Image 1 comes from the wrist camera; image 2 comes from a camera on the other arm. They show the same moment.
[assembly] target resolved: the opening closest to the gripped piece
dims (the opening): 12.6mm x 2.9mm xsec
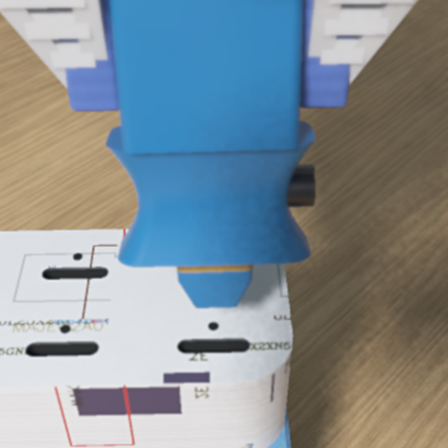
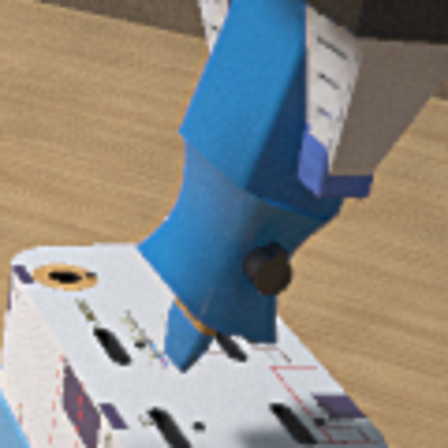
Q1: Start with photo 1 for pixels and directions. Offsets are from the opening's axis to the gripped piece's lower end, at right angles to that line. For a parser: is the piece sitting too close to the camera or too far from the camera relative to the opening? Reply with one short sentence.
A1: It is too close to the camera.

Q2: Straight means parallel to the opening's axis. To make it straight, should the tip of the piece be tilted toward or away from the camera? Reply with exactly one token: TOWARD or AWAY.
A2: AWAY

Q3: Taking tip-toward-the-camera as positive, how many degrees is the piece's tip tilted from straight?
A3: 15 degrees
